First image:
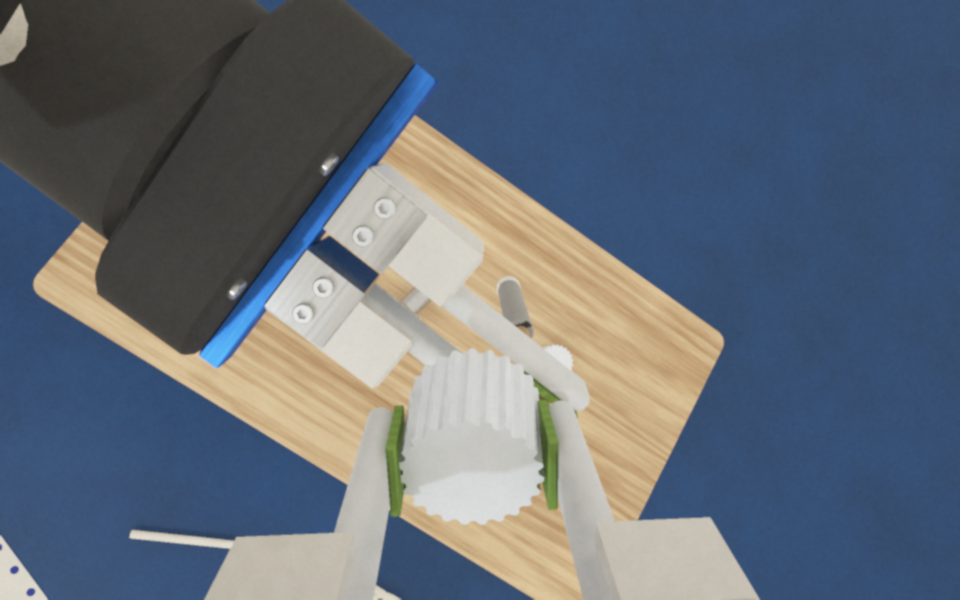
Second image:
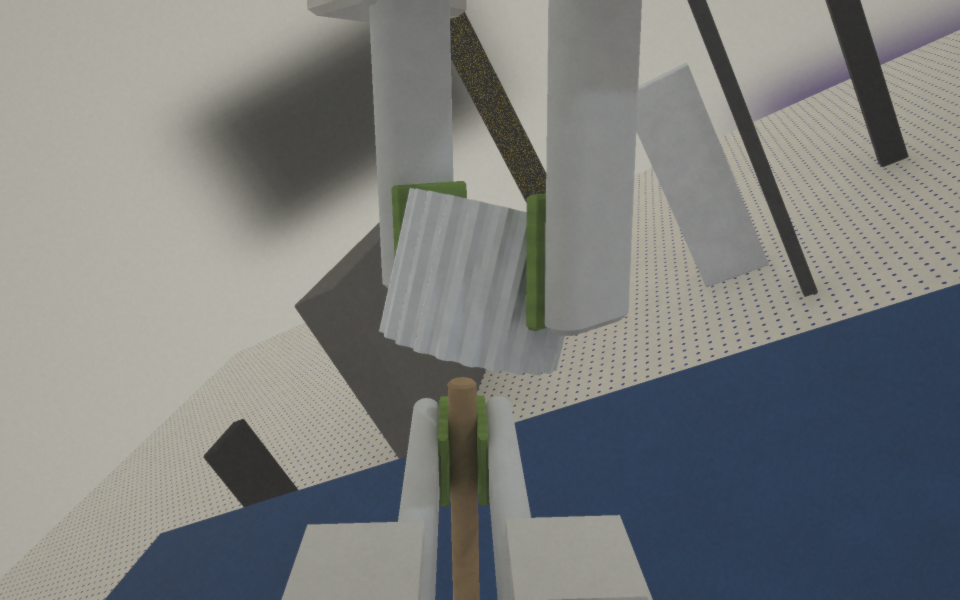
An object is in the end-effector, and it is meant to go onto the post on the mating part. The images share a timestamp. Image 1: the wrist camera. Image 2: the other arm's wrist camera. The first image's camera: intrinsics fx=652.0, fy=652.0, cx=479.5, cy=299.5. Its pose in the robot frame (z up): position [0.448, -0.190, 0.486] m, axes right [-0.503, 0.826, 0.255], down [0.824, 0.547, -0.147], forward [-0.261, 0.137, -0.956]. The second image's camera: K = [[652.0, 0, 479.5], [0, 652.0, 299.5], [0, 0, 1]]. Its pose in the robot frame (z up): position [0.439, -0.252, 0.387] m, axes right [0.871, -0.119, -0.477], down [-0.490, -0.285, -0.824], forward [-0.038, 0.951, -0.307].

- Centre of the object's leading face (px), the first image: (474, 400)
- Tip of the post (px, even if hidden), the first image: (543, 421)
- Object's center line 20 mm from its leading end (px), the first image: (470, 472)
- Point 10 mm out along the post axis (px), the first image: (548, 442)
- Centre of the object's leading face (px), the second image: (468, 347)
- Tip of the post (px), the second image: (461, 381)
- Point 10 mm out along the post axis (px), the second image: (460, 328)
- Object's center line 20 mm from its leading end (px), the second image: (499, 215)
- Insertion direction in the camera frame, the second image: [0.01, 0.97, 0.24]
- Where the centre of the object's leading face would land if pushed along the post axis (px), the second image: (469, 428)
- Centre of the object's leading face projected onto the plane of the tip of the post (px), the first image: (473, 375)

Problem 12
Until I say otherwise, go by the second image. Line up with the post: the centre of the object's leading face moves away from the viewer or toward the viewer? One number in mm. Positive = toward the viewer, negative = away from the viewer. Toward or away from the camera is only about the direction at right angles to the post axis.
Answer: -20

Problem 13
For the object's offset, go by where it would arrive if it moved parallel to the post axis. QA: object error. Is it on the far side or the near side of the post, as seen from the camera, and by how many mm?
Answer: Near side, 20 mm

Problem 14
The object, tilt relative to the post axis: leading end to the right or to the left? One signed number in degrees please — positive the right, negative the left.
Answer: -14

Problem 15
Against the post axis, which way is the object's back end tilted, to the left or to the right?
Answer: Right

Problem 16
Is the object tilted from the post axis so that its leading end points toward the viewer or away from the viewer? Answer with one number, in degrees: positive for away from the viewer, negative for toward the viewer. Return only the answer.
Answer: -7

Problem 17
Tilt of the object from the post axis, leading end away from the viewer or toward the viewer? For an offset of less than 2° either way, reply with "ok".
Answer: Toward

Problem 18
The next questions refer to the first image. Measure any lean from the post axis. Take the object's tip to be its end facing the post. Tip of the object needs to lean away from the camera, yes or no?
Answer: Yes

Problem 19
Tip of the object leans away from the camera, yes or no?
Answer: No
